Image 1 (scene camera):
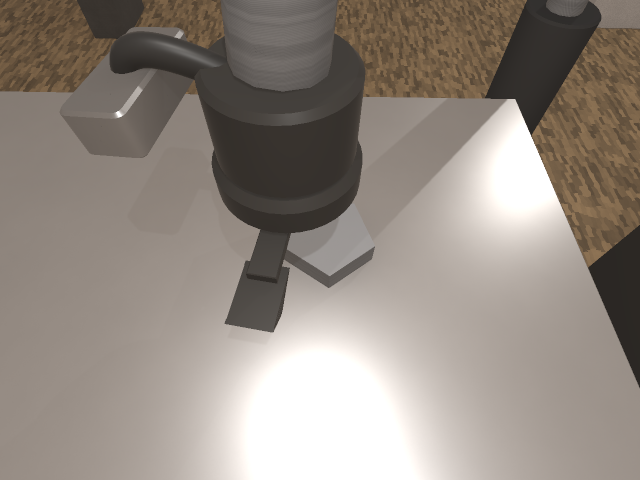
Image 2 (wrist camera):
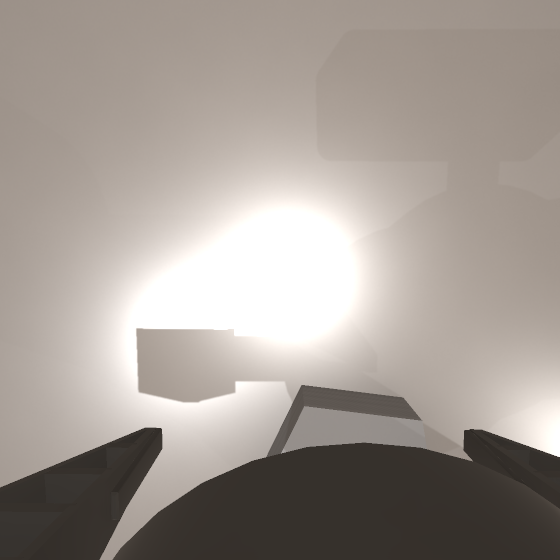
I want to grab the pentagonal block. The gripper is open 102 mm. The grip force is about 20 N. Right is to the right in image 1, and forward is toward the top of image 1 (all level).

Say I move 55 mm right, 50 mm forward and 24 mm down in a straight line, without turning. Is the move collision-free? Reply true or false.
false
